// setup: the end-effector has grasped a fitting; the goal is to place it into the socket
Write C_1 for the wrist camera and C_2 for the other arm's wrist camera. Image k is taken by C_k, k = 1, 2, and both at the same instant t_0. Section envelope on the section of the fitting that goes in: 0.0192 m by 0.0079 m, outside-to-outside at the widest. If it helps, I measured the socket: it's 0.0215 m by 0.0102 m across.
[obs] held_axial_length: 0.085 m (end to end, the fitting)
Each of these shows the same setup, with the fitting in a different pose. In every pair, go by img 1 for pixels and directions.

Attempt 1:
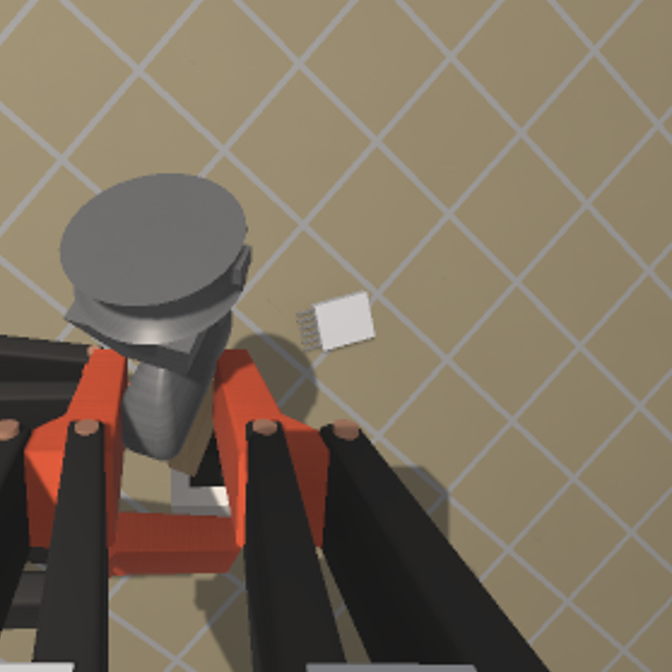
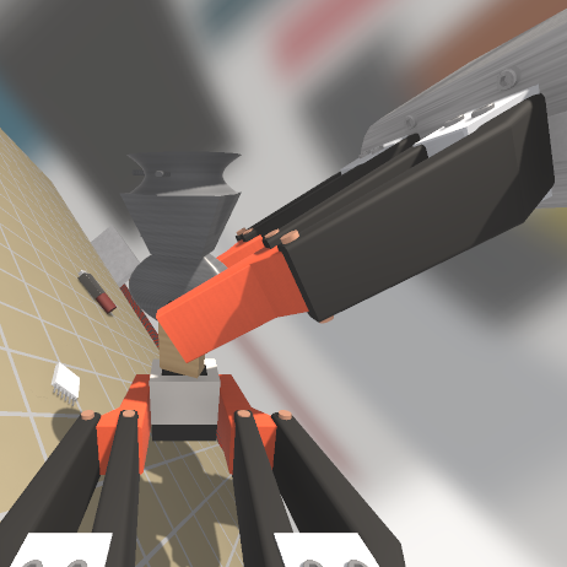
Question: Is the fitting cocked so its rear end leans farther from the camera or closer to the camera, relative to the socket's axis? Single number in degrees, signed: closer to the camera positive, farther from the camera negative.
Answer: 0.2
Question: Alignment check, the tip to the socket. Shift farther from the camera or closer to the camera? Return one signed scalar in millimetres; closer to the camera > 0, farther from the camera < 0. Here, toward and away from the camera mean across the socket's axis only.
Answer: 1
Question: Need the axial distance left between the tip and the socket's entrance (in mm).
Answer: 2 mm

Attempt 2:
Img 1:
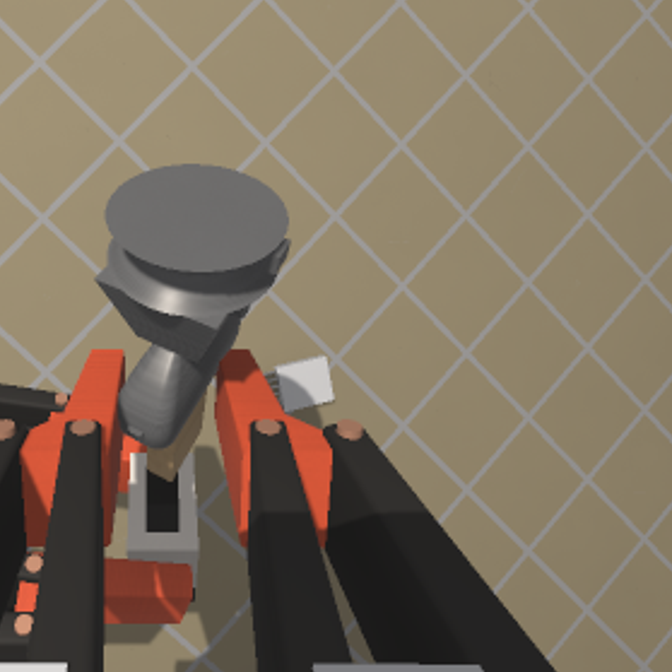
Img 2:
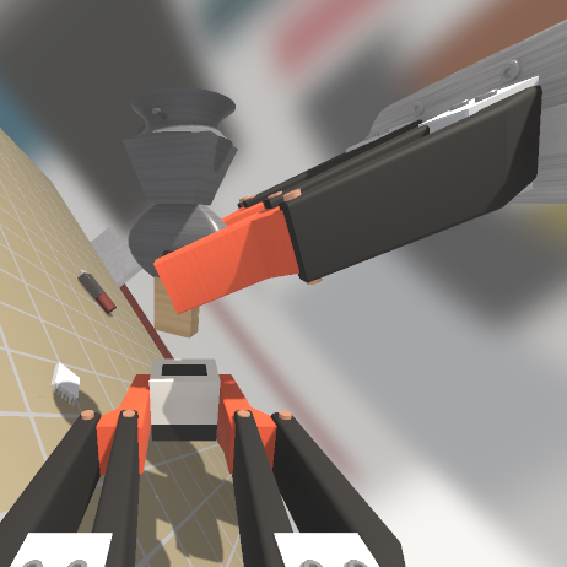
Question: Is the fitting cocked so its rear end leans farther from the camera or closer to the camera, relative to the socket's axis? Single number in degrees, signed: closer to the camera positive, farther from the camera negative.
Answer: 1.9
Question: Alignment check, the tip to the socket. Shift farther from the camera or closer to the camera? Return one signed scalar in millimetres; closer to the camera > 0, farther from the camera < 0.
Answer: 4
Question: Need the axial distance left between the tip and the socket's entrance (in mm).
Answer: 18 mm

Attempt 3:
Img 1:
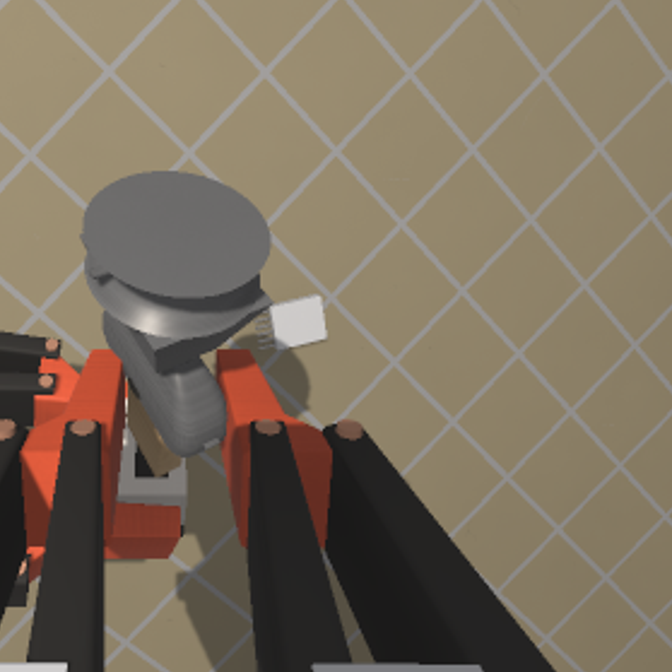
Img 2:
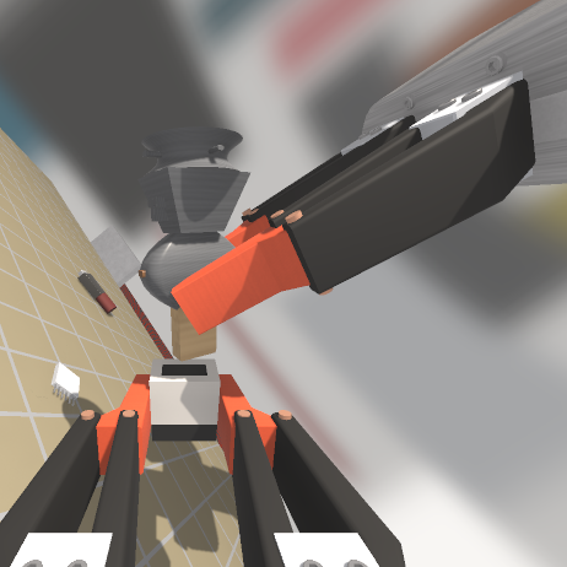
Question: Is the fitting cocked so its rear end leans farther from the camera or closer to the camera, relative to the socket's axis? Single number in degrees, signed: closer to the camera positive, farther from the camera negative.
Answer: -1.7
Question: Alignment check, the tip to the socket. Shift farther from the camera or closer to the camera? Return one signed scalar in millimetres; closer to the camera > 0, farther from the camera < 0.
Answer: -5
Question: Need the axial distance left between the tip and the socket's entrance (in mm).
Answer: 8 mm

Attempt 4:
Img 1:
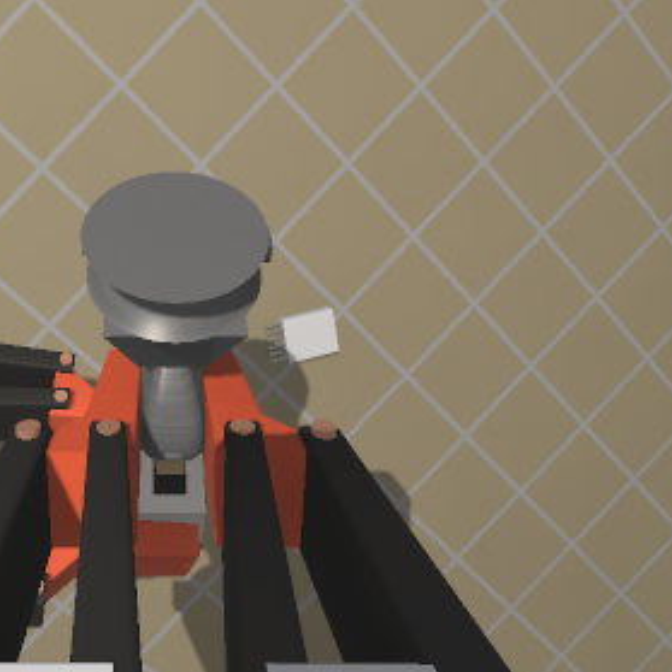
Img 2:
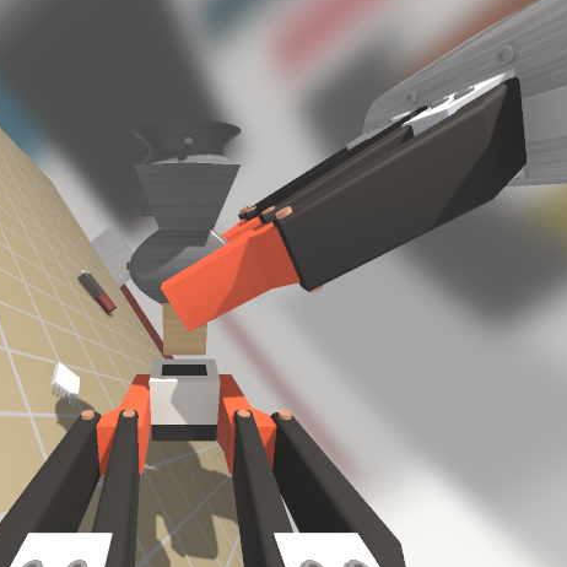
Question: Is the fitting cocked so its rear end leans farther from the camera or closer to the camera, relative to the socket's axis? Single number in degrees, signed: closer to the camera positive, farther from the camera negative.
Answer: 0.0
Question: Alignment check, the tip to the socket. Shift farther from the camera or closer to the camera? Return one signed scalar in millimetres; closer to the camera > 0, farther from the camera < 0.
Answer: 0
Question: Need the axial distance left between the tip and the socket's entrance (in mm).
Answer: 10 mm
